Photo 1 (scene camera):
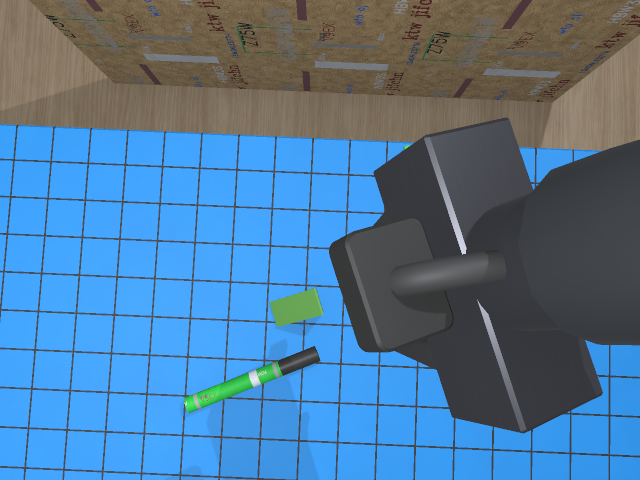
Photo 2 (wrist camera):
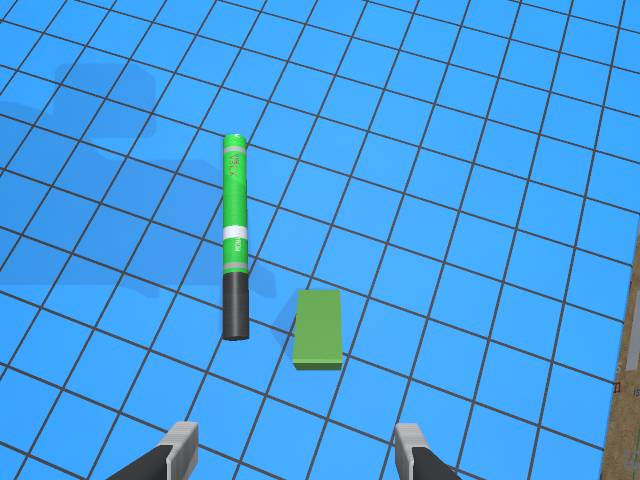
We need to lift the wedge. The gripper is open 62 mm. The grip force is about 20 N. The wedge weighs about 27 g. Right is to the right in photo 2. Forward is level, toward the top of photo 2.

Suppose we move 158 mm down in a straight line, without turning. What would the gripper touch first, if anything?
The table
